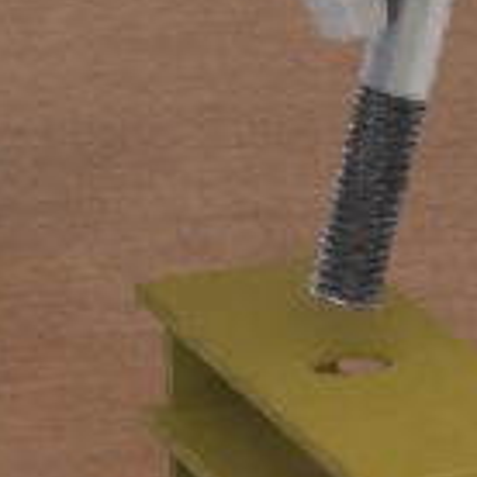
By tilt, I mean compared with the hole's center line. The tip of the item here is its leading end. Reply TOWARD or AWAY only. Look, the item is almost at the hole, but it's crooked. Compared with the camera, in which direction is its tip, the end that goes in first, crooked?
TOWARD

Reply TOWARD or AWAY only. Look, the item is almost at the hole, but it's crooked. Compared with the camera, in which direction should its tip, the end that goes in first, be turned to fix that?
AWAY

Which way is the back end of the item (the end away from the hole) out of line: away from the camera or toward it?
Away from the camera

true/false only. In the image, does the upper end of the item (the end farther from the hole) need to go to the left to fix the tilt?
true

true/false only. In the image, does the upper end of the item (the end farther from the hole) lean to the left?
false

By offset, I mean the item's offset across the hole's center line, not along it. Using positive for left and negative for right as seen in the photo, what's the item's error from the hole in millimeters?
+0.8 mm

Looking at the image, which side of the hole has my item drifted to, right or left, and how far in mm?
Left, 0.8 mm
